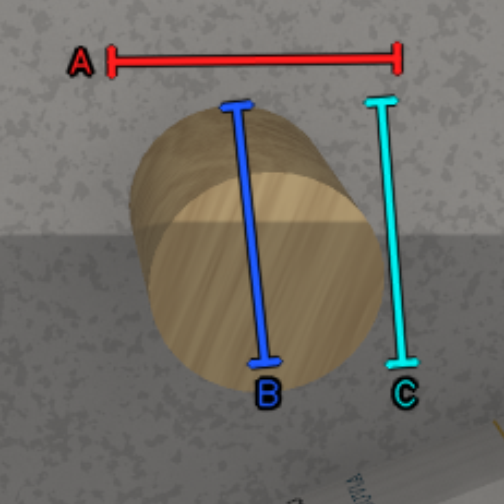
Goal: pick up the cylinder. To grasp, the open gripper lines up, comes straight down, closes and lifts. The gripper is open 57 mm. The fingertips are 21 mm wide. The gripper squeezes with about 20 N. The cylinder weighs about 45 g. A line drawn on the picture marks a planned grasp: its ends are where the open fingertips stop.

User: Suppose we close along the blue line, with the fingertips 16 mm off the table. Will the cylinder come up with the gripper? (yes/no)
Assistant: yes
